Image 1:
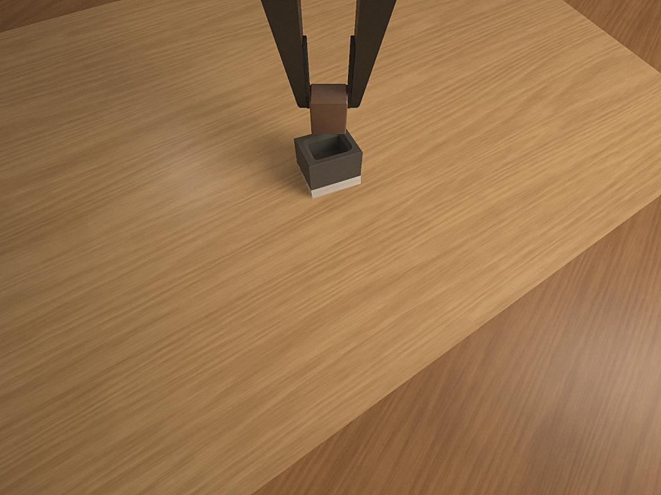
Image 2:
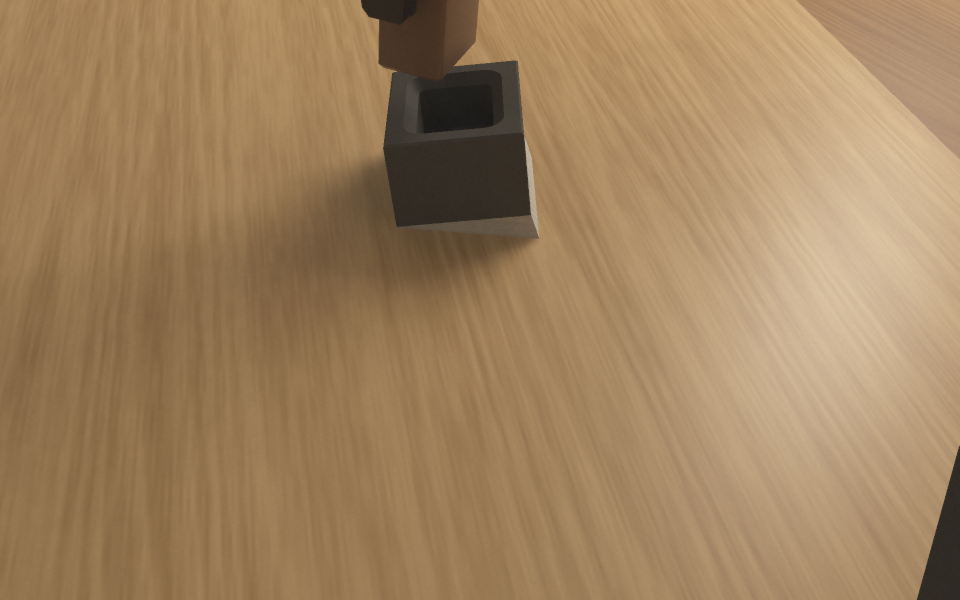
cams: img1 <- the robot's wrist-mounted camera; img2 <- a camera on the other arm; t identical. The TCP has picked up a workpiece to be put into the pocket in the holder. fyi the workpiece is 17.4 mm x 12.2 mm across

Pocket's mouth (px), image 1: (327, 144)
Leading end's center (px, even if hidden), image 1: (328, 126)
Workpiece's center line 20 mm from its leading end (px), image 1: (328, 93)
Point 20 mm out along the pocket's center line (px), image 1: (326, 109)
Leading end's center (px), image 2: (427, 56)
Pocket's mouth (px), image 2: (453, 100)
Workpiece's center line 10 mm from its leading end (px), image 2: (430, 4)
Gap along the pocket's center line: 8.1 mm
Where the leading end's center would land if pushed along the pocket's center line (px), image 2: (433, 96)
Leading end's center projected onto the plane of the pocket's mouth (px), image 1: (328, 139)
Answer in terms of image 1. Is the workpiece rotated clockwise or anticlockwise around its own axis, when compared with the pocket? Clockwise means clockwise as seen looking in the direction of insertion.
Clockwise
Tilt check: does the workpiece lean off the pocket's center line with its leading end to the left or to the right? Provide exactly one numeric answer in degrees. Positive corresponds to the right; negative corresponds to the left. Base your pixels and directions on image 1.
-1
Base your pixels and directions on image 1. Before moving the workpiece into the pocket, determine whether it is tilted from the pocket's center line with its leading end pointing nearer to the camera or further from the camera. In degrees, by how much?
Further, 10°
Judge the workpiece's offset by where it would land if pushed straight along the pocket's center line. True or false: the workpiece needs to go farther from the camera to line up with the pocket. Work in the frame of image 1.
False
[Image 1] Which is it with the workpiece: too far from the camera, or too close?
Too far from the camera, 4.4 mm.
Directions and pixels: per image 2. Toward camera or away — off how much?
2.6 mm away from the camera.
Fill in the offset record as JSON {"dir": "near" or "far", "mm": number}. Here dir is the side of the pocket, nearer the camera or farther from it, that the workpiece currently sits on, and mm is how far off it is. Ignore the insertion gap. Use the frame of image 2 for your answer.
{"dir": "far", "mm": 2.6}
